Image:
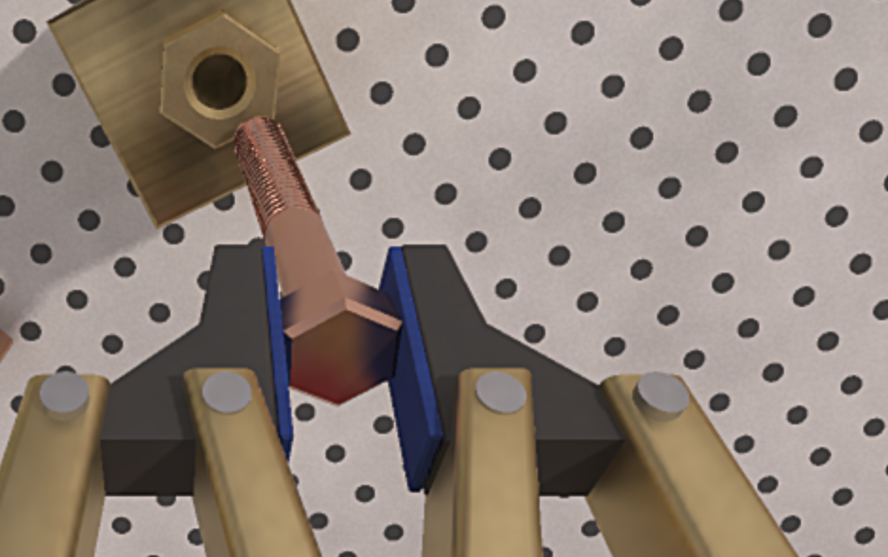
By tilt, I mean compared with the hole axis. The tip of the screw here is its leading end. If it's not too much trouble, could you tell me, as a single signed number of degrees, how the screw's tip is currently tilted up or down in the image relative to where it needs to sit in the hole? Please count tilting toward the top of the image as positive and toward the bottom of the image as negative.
+13°
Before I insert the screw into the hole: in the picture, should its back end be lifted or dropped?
Lifted
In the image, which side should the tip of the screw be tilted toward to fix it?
Right
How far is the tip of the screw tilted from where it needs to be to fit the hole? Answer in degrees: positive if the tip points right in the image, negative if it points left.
-5°
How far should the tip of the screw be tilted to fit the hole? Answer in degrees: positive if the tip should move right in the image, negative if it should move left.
+5°
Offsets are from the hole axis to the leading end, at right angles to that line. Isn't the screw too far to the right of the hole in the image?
Yes
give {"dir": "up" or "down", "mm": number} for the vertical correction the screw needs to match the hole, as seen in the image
{"dir": "up", "mm": 8.2}
